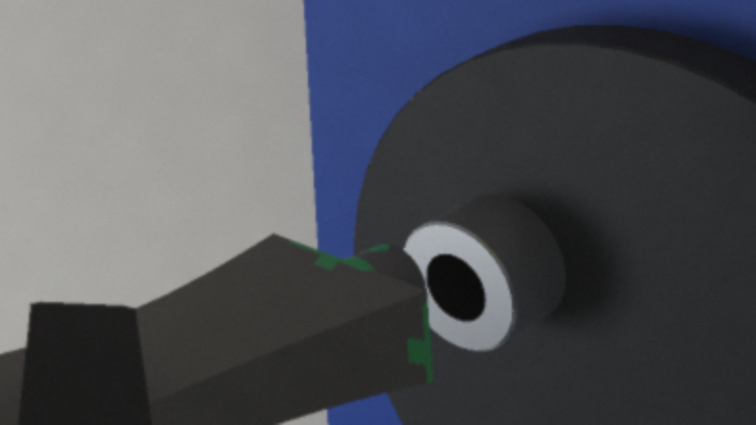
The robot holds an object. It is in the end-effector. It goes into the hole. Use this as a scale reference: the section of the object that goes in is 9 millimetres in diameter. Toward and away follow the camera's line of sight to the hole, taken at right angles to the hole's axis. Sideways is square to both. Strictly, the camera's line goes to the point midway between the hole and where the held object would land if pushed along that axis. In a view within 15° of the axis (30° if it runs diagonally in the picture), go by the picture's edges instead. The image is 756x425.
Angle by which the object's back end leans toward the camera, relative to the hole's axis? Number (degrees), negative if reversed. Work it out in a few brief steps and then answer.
If it were straight, the object would be seen about 49° from end-on
It's seen about 52° from end-on
Its back end leans 52 - 49 = 3° away from the camera, so its tip points toward the camera
Answer: -3
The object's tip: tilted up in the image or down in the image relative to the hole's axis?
down
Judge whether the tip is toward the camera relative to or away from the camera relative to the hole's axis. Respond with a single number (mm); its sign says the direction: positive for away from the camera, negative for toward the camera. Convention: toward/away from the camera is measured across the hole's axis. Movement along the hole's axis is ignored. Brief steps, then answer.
Tip at (398, 281), hole at (455, 287)
Gap along the axis ≈ 27.8 mm
Pushed straight in, it lands at (551, 194)
Its miss has a component of 131.4 px toward the camera
Scale that way ≈ 5.68 px/mm
Offset = 131.4 / 5.68 = 23.1 mm
Answer: -23.1
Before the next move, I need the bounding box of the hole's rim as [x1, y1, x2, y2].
[426, 254, 484, 320]
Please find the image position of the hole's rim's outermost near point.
(477, 275)
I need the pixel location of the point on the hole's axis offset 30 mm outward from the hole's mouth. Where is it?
(298, 380)
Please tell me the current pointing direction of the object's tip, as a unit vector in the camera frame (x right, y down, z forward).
[0.85, -0.27, 0.45]
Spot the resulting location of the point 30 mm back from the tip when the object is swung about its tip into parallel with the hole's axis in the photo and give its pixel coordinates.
(195, 397)
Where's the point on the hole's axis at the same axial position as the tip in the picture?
(311, 373)
